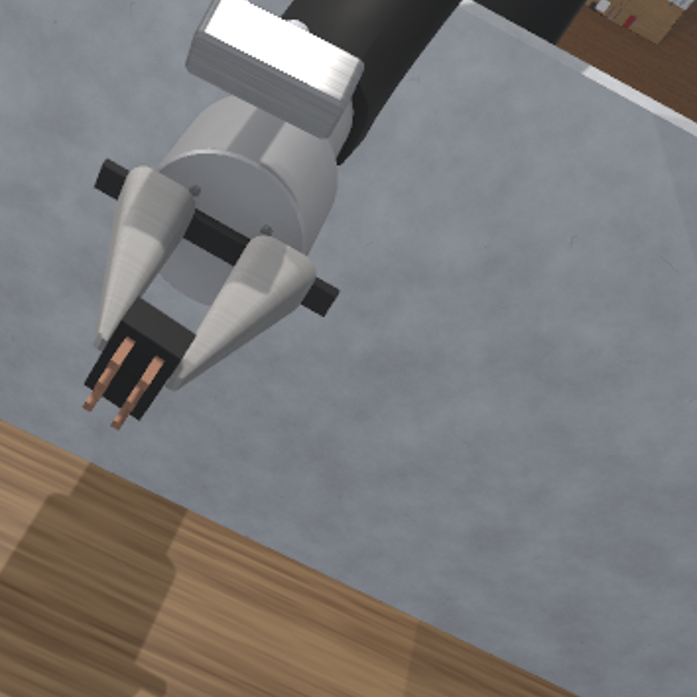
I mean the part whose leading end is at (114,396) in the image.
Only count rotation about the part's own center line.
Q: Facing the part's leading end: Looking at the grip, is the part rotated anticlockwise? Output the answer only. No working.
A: no
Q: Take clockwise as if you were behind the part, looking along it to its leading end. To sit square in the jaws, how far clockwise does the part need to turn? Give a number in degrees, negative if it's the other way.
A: 5
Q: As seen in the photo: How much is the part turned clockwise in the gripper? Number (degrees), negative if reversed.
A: 5
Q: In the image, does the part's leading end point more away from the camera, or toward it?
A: toward
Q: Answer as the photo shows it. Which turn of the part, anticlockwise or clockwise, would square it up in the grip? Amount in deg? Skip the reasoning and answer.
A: anticlockwise, 5°
